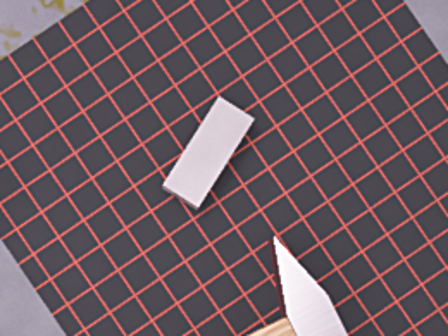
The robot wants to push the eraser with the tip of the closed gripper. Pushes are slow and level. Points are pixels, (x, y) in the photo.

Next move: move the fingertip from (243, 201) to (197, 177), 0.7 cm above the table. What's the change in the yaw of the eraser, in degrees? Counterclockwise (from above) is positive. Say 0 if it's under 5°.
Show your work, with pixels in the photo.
In the photo, it goes mostly left.
The center of mass is at (207, 153).
The push's line passes below the center of mass.
Pushing left, below the center of mass, turns it clockwise.
Answer: -41
